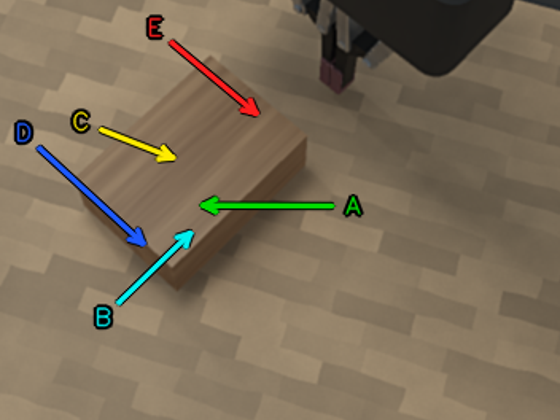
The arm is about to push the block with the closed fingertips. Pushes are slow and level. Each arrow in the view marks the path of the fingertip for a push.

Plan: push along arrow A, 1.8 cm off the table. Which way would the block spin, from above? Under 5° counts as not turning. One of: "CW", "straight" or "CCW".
CW
